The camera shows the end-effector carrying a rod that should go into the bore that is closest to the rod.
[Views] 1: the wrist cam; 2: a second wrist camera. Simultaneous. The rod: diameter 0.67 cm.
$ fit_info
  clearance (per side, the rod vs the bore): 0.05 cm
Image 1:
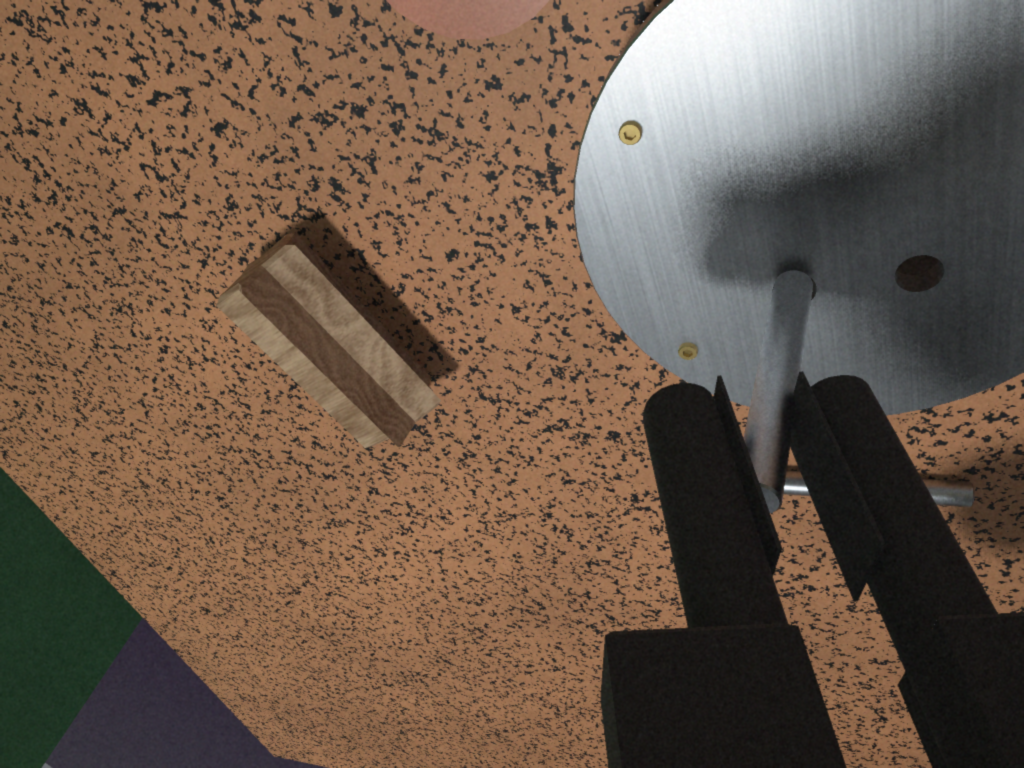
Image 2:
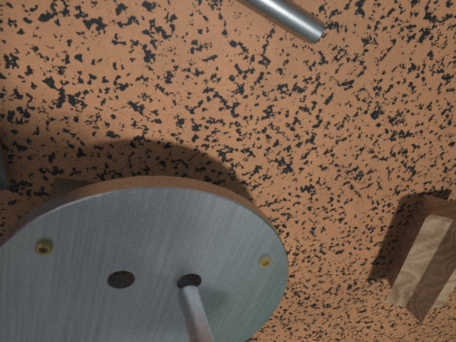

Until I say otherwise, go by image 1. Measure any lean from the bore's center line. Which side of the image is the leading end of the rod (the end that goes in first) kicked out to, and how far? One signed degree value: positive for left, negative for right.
-6°
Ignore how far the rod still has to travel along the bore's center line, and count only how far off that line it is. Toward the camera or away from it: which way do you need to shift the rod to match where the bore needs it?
Away
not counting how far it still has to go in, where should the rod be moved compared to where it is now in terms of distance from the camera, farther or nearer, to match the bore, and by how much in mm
farther, 2.4 mm
